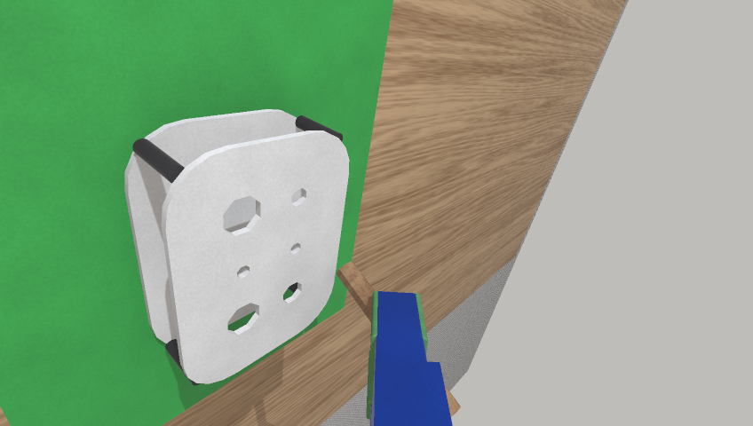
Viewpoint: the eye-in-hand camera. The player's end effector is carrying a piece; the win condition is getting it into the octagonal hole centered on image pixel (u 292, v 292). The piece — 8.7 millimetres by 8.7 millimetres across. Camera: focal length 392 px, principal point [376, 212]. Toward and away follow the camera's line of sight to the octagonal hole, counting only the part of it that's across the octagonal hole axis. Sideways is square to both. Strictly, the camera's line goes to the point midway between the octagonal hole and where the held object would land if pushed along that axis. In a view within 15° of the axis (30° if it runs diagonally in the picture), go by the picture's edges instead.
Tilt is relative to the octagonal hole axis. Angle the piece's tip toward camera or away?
away

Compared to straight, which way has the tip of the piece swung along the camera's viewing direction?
Toward the camera

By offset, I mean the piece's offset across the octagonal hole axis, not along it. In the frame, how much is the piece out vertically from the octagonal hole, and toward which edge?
20.8 mm, toward the top edge

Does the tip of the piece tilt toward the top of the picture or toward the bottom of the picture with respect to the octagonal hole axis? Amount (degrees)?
Up, 16.2°

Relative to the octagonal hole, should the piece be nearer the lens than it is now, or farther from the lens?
Nearer

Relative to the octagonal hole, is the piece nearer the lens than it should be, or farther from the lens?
Farther

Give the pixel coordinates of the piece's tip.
[344, 268]

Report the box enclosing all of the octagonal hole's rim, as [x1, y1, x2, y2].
[283, 282, 301, 303]

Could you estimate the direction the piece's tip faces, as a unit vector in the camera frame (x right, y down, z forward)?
[-0.60, -0.73, 0.33]

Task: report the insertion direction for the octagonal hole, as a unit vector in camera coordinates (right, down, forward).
[-0.74, -0.43, 0.51]

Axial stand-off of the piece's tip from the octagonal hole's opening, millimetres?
1.8 mm

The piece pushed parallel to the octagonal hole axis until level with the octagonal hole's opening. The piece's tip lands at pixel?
[341, 265]
